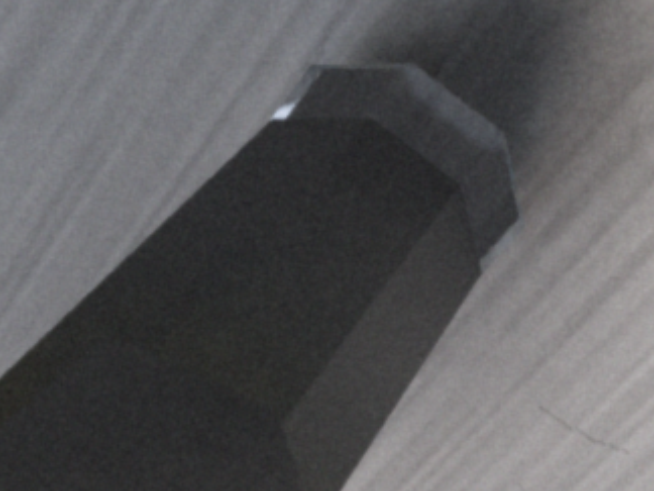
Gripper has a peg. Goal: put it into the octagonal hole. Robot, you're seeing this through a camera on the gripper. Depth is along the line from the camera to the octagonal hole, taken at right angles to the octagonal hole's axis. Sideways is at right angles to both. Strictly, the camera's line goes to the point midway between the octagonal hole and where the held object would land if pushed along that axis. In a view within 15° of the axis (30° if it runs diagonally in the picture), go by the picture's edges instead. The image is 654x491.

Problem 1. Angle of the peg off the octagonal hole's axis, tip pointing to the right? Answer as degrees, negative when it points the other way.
0
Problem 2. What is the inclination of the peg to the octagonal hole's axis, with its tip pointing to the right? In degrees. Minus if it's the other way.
0
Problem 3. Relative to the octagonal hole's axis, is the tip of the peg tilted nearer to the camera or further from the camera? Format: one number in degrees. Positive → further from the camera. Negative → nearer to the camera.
0
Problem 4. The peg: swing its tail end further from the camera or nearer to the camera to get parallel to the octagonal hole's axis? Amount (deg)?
0 degrees
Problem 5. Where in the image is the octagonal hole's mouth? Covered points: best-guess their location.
(393, 179)
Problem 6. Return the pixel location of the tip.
(359, 221)
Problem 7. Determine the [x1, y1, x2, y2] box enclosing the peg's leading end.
[249, 123, 471, 313]
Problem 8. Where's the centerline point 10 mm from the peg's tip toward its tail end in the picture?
(292, 302)
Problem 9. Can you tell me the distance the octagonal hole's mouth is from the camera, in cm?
11.3 cm
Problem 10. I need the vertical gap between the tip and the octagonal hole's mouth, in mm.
5.9
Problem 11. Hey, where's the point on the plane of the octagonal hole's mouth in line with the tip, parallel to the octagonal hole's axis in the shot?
(393, 180)
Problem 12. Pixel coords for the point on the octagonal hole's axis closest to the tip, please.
(359, 221)
